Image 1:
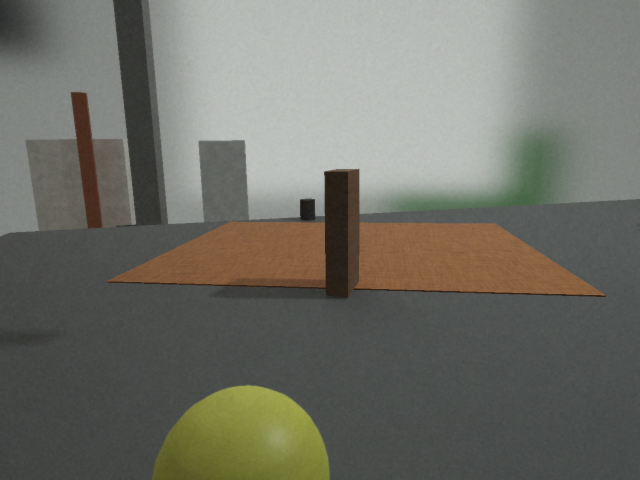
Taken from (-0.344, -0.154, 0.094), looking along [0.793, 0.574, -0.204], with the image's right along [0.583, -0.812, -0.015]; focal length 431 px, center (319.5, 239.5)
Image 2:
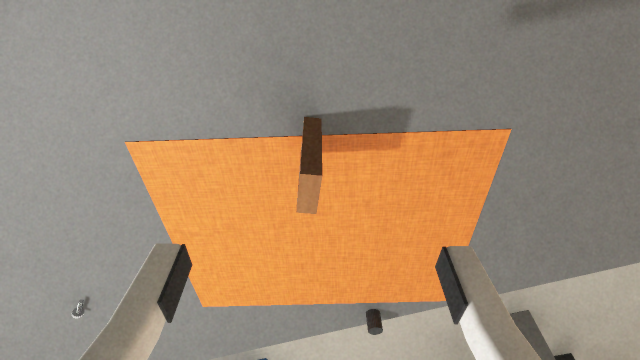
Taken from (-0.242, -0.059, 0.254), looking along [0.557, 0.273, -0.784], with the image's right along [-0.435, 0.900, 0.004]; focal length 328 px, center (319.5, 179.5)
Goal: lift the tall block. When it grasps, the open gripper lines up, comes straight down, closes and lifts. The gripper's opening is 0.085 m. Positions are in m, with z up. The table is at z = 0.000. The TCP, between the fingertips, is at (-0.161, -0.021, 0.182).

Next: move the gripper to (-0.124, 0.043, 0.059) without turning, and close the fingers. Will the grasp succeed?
No.

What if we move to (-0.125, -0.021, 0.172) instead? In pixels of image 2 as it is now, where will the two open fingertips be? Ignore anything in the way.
(178, 285) and (377, 286)

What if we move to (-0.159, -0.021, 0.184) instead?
(186, 261) and (436, 263)

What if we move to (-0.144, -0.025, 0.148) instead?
(195, 213) and (386, 215)
